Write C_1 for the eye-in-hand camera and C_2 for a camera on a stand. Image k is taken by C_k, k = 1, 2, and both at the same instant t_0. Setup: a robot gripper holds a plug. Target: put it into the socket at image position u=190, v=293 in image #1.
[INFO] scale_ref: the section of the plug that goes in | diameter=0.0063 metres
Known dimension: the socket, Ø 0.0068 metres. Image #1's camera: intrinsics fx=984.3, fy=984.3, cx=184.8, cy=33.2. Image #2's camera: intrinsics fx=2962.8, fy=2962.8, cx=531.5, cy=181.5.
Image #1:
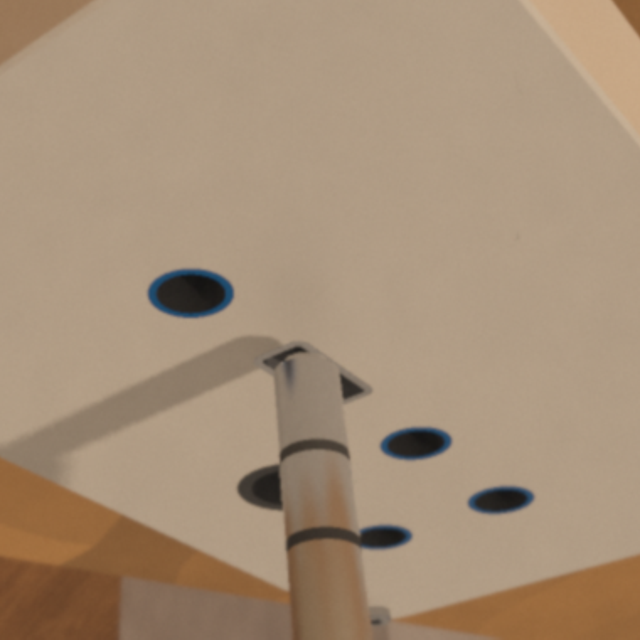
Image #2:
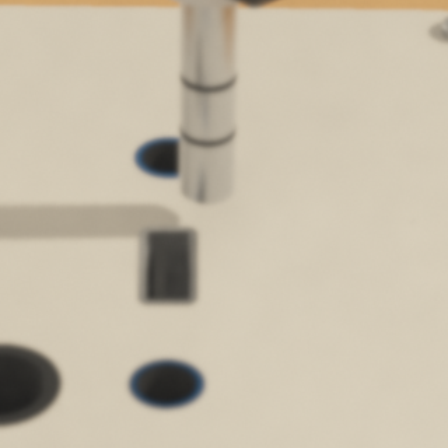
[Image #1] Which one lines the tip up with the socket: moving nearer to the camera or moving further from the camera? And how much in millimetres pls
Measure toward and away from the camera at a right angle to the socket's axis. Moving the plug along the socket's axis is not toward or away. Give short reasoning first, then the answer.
Image #1: tip at (305, 364), socket at (190, 293)
Image #2: tip at (207, 193), socket at (169, 157)
Let g be the gap along the axis, d the offset away from image #1's camera, and s the offset to the right in image #1
s ≈ 10.7 mm
In image #1 it looks 6.7 mm out along the axis: 0.84 g + 0.55 d - 0.04 s = 6.7
In image #2 it looks -4.1 mm out along the axis: 0.8 g - 0.48 d - 0.36 s = -4.1
Solving: g = 3.9 mm, d = 7.0 mm
Final answer: 7.0 mm nearer
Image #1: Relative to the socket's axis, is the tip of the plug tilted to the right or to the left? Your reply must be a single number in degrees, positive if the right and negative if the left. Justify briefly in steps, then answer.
Tip at (305, 364)
20 mm back along its center line: (327, 586)
If it were straight, that would be at (327, 586)
The difference has a component of 0.0 px to the right
At about 12.16 px/mm, that's 0.0 / 12.16 = 0.0 mm
Its back end leans asin(0.0 / 20) = 0° that way
Final answer: 0
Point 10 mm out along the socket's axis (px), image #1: (191, 391)
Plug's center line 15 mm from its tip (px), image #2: (208, 87)
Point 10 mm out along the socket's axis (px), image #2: (169, 89)
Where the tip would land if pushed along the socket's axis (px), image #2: (206, 220)
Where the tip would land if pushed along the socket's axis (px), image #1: (301, 329)
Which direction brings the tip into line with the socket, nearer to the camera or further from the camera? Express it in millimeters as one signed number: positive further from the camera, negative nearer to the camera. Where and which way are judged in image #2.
12.0
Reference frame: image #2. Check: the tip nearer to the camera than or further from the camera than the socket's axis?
Nearer
